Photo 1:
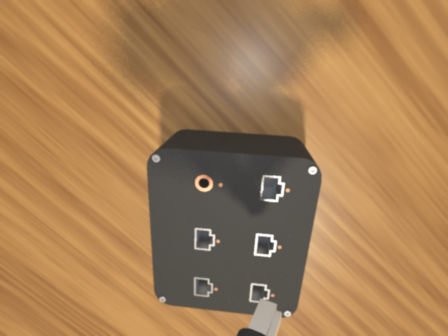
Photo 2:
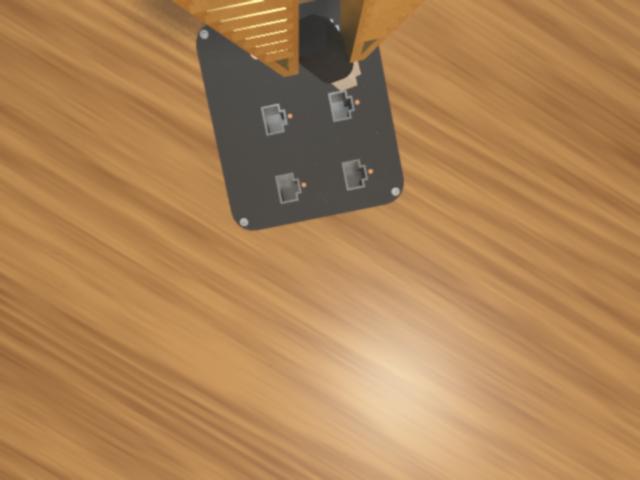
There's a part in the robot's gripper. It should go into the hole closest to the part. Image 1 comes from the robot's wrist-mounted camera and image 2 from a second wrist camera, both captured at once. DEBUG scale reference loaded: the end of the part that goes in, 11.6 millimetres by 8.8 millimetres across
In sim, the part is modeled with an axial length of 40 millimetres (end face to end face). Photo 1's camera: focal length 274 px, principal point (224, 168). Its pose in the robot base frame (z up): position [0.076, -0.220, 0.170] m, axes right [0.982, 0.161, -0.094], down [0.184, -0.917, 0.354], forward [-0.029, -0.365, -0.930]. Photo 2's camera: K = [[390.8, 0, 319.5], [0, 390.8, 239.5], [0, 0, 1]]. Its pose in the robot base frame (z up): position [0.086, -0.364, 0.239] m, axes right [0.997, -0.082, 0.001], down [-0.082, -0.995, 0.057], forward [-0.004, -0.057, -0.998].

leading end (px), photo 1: (268, 311)
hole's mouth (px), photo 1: (263, 245)
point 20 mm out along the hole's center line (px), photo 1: (265, 270)
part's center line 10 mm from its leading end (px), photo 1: (260, 332)
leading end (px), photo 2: (345, 73)
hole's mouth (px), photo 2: (339, 105)
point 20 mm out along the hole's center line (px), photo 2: (342, 93)
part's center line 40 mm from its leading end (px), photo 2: (308, 35)
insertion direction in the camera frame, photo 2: [0.00, -0.06, 1.00]
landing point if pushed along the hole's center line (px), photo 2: (339, 105)
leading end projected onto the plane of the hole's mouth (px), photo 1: (263, 245)
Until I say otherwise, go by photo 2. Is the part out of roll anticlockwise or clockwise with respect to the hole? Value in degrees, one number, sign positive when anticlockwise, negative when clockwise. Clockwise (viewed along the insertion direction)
+2
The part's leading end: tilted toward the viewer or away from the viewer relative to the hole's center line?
away
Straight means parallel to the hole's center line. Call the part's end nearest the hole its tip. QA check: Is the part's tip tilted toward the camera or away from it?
The tip is tilted 8° away from the camera.
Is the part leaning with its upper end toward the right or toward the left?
Its upper end is leaning toward the left.
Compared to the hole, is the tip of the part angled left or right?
Right.
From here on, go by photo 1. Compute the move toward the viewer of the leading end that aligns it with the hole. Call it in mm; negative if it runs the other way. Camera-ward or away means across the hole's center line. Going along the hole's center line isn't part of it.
-0.1
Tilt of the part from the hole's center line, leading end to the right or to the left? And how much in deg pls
right, 20°
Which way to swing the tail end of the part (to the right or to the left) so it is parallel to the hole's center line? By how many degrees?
right, 20°
